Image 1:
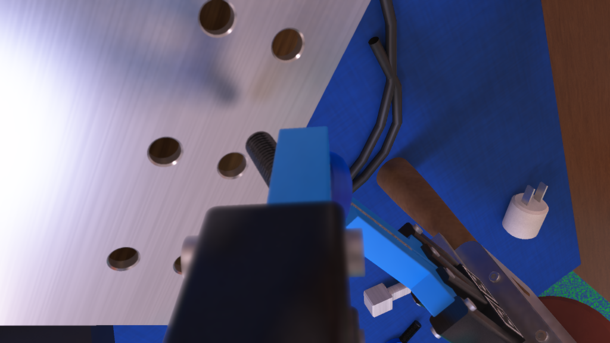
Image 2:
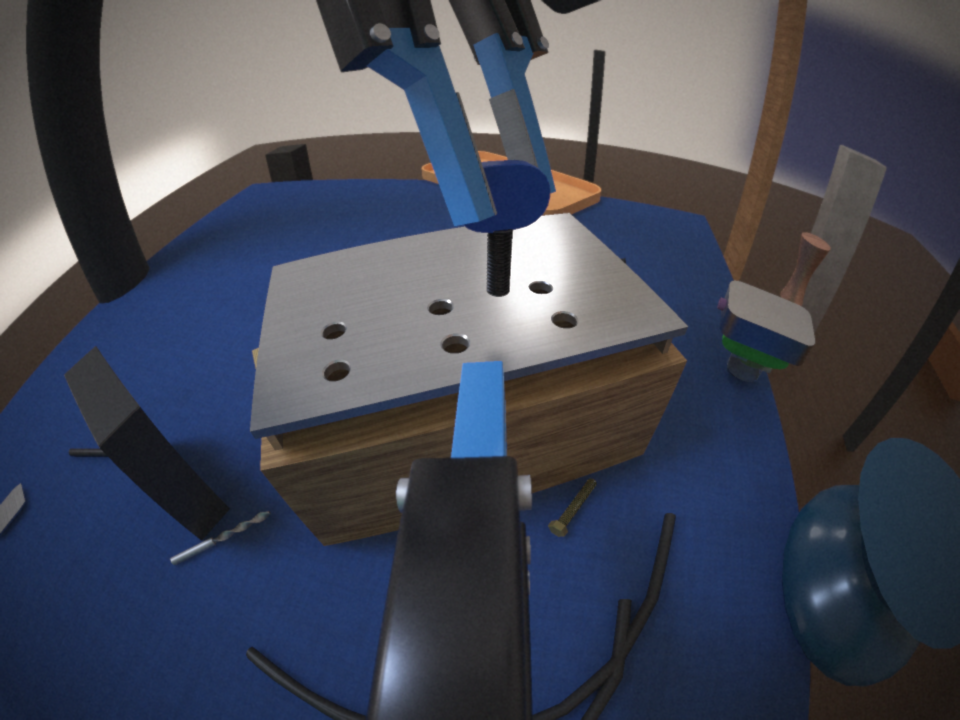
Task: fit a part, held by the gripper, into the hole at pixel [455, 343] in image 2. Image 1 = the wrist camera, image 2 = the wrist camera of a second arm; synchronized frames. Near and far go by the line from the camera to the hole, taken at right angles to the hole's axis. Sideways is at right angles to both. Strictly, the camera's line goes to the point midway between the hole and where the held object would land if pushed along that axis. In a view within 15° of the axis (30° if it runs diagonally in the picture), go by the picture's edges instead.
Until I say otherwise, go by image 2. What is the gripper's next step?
Swing the part's back end 2° nearer to the camera, pivoting on its tip. Shift the part 14.6 mm to the left and 8.1 mm nearer to the camera. Then push it straight in.
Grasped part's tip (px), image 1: [259, 143]
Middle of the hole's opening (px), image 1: [233, 166]
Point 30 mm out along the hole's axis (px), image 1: [264, 227]
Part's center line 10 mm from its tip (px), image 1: [271, 162]
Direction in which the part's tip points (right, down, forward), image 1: [-0.38, -0.51, 0.77]
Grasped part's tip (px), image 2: [498, 290]
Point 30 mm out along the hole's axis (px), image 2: [449, 266]
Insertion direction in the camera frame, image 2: [0.02, 0.72, 0.70]
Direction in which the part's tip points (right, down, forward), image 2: [-0.01, 0.74, 0.67]
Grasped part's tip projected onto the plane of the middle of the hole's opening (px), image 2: [497, 326]
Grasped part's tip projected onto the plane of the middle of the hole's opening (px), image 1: [242, 117]
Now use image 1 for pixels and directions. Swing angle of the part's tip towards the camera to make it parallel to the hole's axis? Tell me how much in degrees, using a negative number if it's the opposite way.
3
